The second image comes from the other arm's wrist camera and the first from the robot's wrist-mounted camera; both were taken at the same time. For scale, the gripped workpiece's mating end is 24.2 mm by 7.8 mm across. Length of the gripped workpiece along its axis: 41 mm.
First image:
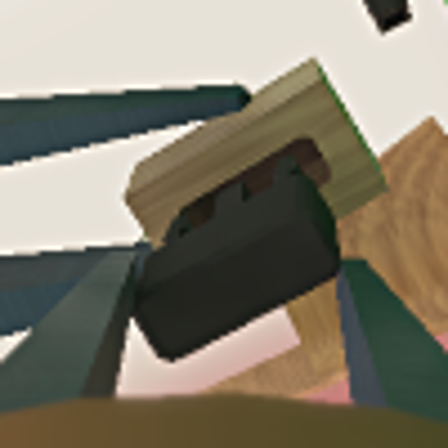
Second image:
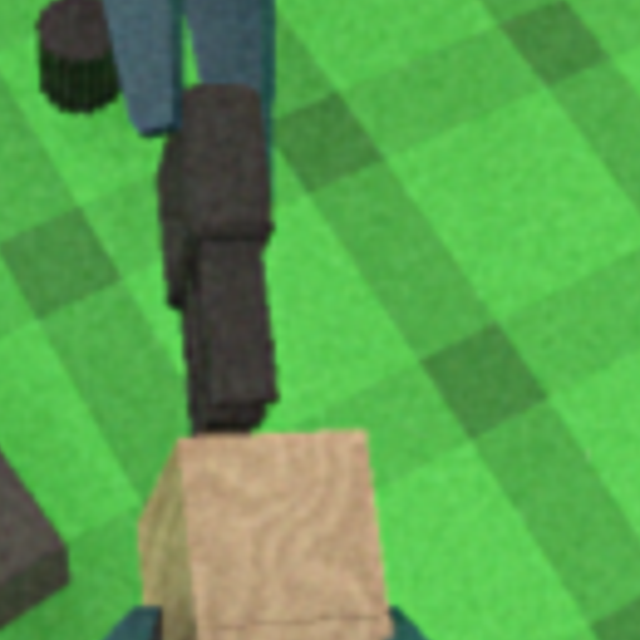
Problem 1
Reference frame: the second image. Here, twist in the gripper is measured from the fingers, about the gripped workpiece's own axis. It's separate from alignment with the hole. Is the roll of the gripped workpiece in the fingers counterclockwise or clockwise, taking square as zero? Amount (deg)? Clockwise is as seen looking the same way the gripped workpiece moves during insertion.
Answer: Counterclockwise, 32 degrees

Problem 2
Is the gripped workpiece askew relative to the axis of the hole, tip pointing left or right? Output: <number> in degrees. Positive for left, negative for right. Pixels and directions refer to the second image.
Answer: 0

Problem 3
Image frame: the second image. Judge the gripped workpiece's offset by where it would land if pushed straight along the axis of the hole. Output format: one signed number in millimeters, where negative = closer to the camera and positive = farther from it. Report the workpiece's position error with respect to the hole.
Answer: -2

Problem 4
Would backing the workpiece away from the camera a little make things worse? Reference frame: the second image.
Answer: No
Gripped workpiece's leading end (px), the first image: (242, 207)
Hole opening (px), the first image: (255, 194)
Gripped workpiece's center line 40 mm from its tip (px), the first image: (234, 287)
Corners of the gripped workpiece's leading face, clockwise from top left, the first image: (170, 219), (290, 153), (314, 195), (195, 259)
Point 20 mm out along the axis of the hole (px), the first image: (256, 227)
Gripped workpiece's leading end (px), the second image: (233, 427)
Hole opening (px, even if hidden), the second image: (241, 481)
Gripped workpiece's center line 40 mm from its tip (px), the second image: (204, 139)
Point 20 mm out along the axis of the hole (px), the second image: (225, 331)
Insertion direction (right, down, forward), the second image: [0.11, 0.95, -0.29]
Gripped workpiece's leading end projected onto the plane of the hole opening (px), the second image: (239, 477)
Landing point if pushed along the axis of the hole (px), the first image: (242, 197)
